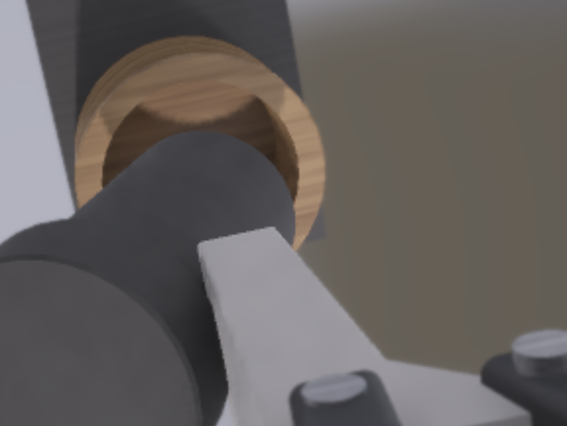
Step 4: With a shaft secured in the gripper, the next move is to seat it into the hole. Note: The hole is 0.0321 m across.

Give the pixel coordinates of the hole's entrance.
[200, 179]
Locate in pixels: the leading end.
[209, 214]
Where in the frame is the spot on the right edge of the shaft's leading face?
[284, 224]
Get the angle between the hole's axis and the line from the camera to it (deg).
14
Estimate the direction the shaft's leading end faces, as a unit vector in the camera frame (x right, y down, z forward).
[0.37, -0.36, 0.85]
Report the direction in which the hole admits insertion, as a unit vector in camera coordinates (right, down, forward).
[0.00, -0.30, 0.95]
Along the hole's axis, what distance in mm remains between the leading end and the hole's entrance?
Can't tell exactly when looking along the axis: about 5 to 25 mm. A side view would help.
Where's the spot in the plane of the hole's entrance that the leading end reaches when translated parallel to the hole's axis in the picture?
[201, 195]
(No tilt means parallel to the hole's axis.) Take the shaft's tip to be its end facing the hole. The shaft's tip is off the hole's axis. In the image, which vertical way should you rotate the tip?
Down
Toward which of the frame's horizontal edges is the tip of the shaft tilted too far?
Toward the top edge
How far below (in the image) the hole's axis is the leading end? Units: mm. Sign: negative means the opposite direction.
3
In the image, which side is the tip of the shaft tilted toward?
Right
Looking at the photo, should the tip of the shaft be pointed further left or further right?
It should be pointed further left.
